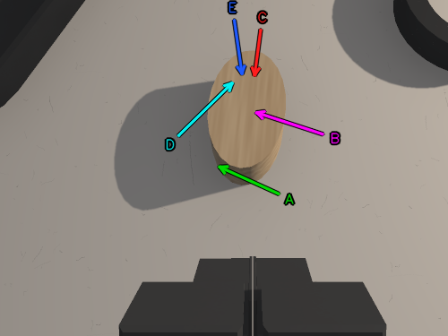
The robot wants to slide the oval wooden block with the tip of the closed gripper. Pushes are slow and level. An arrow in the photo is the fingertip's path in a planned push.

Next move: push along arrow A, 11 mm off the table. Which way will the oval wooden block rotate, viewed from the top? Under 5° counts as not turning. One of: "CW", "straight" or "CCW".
CW
